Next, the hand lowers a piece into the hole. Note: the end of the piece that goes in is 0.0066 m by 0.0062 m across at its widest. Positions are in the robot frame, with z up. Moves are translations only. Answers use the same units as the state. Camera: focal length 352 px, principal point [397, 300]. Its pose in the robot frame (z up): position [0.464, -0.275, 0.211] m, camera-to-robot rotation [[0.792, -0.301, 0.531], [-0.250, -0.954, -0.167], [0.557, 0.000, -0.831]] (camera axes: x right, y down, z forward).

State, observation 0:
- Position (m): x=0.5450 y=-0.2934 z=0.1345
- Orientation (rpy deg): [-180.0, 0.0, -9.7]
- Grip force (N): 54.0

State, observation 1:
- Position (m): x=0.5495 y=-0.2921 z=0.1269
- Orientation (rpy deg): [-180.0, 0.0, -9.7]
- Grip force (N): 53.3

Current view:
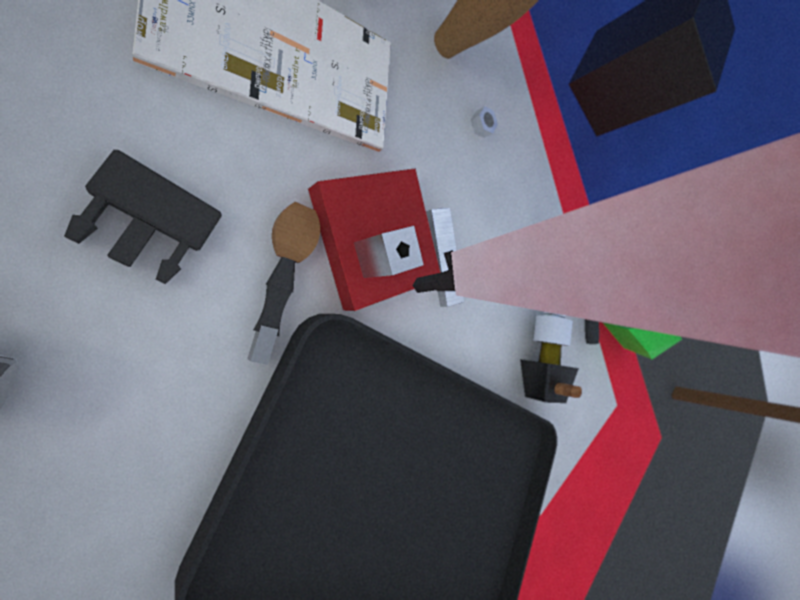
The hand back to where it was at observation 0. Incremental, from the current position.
x=-0.0045 y=-0.0013 z=0.0076
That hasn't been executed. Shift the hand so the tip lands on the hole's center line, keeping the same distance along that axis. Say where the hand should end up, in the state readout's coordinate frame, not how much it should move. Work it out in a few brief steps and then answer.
Now at x=0.5495 y=-0.2921 z=0.1269
Move by x=0.0069 y=0.0155 z=0.0000
x: 0.5495 + 0.0069 = 0.5564
y: -0.2921 + 0.0155 = -0.2766
z: 0.1269 + 0.0000 = 0.1269
Answer: x=0.5564 y=-0.2766 z=0.1269
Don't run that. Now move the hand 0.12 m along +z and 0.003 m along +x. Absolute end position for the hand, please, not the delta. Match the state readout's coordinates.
x=0.5525 y=-0.2921 z=0.2469
